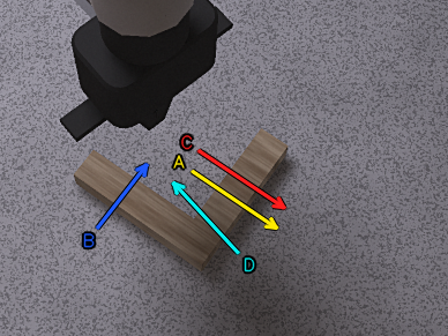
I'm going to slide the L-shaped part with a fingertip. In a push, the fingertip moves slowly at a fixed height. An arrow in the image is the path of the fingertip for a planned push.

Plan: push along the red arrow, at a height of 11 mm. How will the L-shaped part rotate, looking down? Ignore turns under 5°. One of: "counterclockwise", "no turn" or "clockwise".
clockwise
